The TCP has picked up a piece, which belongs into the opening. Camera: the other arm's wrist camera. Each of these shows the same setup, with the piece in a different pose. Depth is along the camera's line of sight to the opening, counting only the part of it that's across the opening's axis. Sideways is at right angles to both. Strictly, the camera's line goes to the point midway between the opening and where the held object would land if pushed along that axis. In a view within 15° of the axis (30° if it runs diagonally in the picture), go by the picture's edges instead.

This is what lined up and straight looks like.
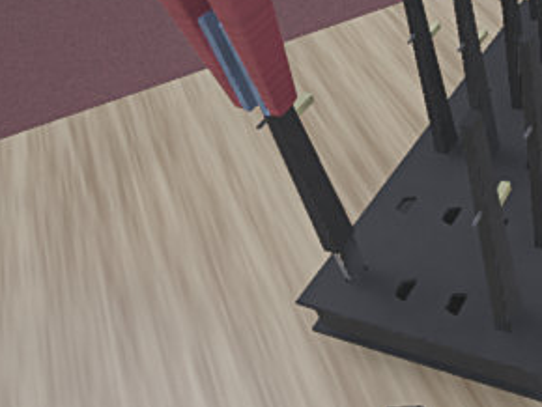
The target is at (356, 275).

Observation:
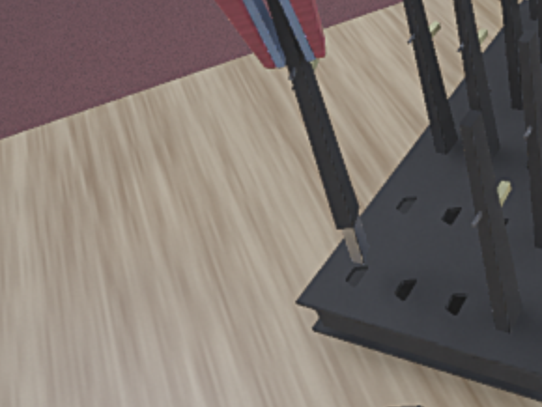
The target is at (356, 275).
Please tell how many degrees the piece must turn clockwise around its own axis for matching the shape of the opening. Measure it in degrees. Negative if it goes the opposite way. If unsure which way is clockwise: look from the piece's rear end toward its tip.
24
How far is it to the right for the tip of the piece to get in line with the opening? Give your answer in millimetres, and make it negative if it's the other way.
-4

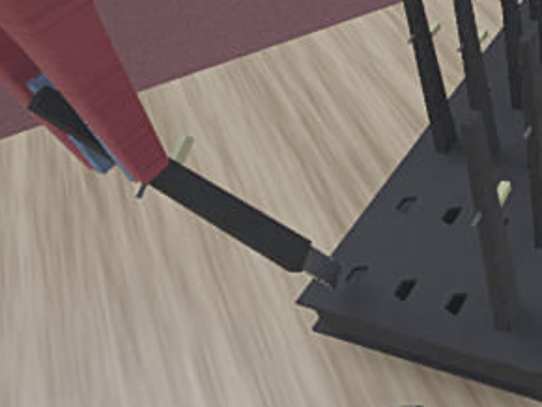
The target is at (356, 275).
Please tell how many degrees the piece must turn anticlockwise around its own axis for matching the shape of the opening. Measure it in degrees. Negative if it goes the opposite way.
-8
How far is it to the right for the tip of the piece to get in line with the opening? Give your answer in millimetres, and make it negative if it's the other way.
6

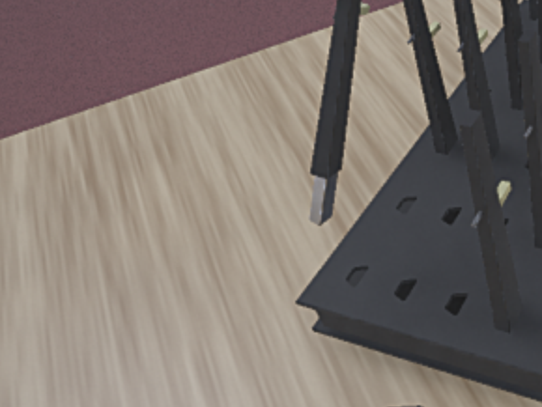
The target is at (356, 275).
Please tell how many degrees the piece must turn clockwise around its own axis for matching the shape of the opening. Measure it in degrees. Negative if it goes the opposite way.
9
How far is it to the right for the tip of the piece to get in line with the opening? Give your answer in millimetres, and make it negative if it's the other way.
2

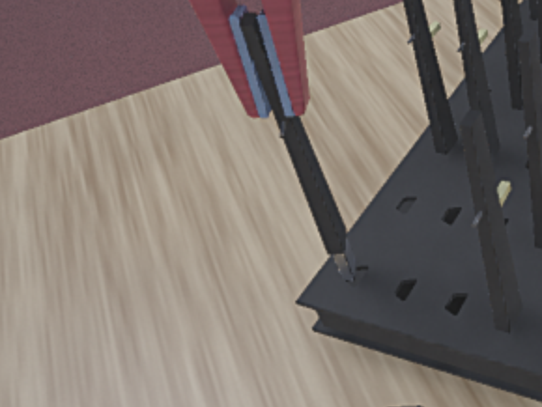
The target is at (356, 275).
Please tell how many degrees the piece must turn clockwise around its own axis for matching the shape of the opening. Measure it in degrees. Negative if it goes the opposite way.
28
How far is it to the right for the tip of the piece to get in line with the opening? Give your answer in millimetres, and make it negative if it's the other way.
1
